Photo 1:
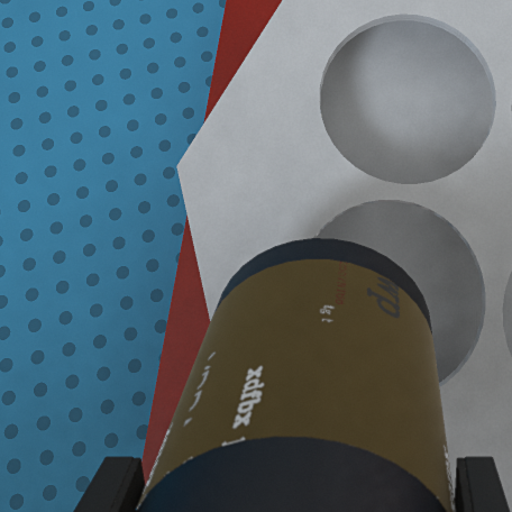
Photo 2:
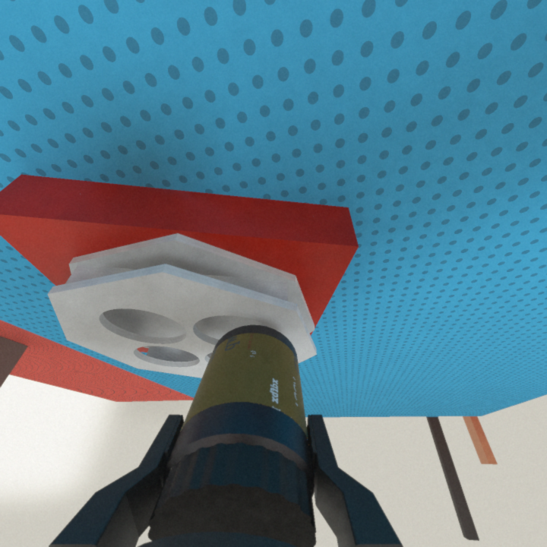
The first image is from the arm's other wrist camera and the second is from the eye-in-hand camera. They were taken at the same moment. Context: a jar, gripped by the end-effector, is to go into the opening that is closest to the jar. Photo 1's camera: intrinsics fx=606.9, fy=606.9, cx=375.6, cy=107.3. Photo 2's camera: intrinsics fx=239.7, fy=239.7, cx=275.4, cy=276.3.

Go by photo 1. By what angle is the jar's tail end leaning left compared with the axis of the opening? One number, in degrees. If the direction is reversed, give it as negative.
+1
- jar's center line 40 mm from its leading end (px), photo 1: (307, 459)
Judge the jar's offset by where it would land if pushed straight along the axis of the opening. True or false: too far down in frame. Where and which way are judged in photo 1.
True
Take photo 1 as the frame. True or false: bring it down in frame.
False
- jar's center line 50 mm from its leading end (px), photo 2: (246, 430)
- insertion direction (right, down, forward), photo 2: [0.02, -0.80, 0.60]
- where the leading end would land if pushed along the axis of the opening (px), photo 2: (257, 330)
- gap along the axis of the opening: 22 mm
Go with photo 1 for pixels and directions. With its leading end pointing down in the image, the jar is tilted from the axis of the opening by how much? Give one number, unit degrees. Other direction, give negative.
-34
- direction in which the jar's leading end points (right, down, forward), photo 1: [0.00, -0.32, 0.95]
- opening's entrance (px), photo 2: (233, 334)
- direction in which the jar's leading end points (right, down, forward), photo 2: [0.00, -0.32, 0.95]
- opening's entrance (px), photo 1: (389, 296)
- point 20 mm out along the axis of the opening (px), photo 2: (229, 361)
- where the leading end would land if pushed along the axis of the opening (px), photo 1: (328, 321)
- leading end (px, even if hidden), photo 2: (255, 360)
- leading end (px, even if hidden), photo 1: (323, 327)
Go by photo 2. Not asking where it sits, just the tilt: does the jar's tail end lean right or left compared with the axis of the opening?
left
